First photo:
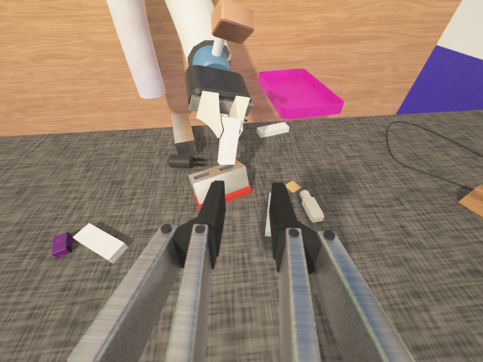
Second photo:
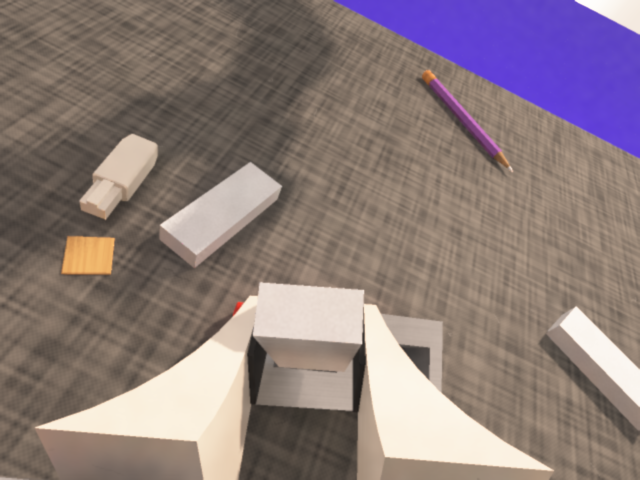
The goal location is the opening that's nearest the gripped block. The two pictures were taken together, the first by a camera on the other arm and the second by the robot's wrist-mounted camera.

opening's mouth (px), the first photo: (227, 167)
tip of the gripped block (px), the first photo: (226, 163)
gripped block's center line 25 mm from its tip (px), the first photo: (228, 146)
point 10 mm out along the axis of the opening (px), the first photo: (225, 161)
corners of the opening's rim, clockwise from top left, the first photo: (218, 168), (232, 163), (236, 166), (220, 171)
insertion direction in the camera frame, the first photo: [0.18, 0.88, 0.44]
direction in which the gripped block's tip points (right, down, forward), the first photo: [-0.15, 0.90, 0.42]
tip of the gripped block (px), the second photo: (313, 352)
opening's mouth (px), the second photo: (307, 351)
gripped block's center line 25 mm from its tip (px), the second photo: (312, 341)
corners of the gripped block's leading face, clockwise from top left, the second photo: (282, 333), (346, 338), (344, 371), (279, 366)
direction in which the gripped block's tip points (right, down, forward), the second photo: [0.00, 0.37, 0.93]
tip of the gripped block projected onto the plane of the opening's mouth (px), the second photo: (307, 352)
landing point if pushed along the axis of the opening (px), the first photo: (227, 167)
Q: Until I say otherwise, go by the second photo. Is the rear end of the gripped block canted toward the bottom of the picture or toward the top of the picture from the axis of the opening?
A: up
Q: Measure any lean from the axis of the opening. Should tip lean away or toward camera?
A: toward
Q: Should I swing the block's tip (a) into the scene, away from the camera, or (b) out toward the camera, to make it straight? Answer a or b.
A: b
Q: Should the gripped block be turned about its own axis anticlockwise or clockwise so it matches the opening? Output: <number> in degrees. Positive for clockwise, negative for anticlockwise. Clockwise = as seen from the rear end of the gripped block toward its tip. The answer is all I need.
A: 0
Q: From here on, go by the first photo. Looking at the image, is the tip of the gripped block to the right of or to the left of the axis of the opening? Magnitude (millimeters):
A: 0 mm
